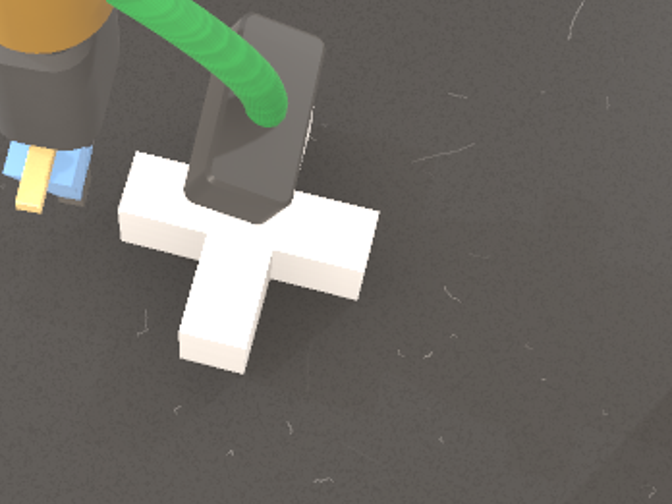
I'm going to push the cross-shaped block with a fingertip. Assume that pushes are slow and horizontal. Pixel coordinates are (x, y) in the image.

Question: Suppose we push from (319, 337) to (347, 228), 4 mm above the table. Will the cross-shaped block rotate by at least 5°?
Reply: Yes.

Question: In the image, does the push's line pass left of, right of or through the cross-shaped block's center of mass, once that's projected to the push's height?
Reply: Right of it

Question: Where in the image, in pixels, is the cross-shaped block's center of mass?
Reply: (247, 226)

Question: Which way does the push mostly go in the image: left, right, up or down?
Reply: up
